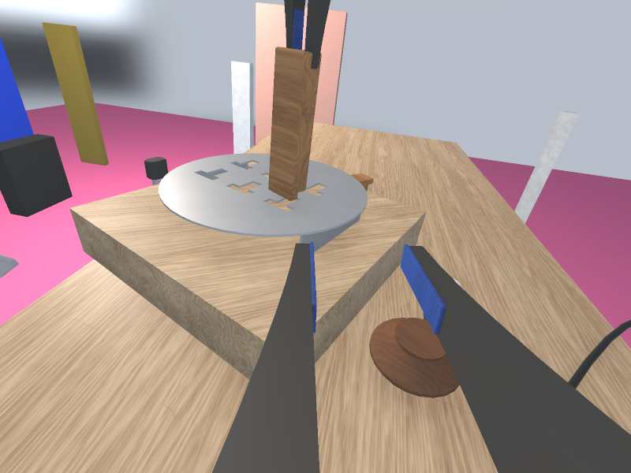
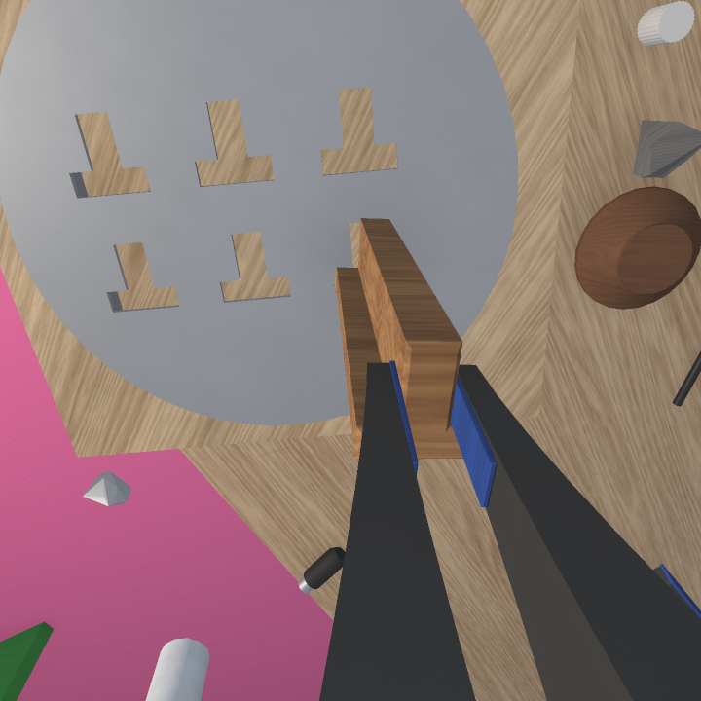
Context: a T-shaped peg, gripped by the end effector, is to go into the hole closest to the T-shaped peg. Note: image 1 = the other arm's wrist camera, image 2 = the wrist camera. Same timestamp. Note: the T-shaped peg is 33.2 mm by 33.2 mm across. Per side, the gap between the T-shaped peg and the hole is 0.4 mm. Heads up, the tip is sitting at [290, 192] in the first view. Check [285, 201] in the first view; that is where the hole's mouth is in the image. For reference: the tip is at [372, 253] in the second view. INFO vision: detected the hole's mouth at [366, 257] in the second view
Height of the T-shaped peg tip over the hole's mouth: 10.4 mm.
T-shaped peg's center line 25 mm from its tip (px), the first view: [292, 169]
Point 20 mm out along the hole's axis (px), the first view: [286, 184]
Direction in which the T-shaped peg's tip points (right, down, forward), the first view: [-0.12, 0.84, 0.52]
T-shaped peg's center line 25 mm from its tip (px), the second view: [378, 270]
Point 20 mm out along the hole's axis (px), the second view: [369, 269]
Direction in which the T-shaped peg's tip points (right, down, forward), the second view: [-0.06, -0.45, 0.89]
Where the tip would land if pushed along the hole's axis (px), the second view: [371, 247]
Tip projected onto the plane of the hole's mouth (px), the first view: [289, 201]

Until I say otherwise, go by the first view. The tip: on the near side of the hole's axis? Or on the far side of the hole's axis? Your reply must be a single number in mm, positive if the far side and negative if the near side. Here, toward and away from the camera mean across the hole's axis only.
2.0

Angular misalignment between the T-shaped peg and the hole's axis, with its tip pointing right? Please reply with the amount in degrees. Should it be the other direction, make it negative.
-1

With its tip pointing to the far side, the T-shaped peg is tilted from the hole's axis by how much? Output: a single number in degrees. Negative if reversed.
1

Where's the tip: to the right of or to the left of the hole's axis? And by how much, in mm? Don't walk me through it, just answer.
Right, 4.6 mm

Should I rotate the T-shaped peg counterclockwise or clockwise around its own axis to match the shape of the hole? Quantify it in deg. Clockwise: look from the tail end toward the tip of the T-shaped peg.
Counterclockwise, 7°

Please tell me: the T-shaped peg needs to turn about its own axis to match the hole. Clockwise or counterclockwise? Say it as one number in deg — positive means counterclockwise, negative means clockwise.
7
